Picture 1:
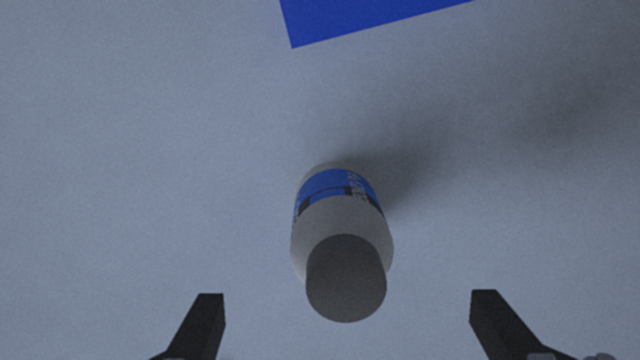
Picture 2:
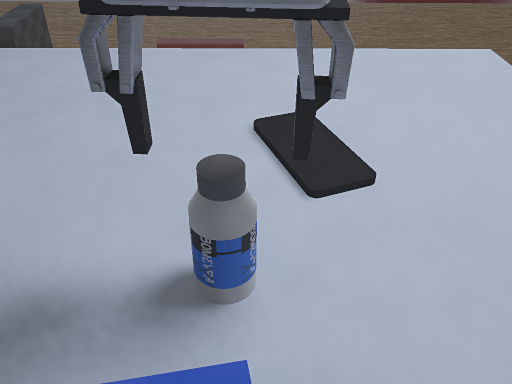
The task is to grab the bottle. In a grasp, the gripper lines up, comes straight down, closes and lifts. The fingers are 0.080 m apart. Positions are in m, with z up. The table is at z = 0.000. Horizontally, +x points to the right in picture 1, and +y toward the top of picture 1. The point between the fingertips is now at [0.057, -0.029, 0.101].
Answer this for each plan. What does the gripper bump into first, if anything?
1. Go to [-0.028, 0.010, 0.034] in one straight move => The bottle
